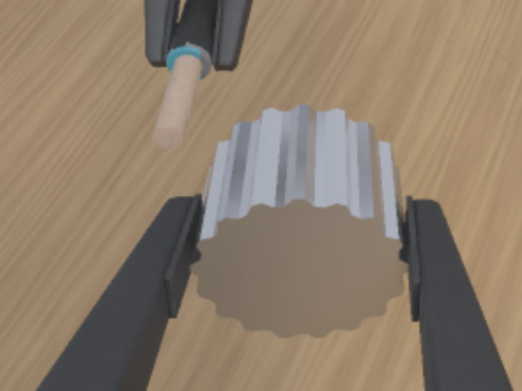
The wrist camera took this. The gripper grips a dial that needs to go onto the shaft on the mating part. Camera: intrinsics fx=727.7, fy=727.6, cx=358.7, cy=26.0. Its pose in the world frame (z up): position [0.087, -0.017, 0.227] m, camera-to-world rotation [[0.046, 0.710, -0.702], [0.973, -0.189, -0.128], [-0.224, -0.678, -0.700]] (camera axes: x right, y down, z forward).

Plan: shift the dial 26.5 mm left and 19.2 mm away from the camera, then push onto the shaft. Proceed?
No. Swing the dial's tail end 2 degrees away from the camera, pivoting on its leading end. Then make that move, and slide it straight on.
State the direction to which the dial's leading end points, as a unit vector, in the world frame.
[-0.98, -0.03, -0.19]
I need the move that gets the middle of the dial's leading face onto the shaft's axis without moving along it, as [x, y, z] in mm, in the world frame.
[0.9, -32.3, -5.4]
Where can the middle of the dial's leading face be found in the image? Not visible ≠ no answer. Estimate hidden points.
(304, 176)
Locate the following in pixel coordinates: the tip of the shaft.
(167, 138)
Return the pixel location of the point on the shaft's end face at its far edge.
(166, 148)
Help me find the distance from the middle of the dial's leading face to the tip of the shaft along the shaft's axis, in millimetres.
22.3 mm
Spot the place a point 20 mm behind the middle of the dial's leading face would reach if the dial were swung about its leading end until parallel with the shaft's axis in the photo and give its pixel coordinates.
(298, 277)
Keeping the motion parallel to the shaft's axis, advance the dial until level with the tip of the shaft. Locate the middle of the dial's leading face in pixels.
(310, 91)
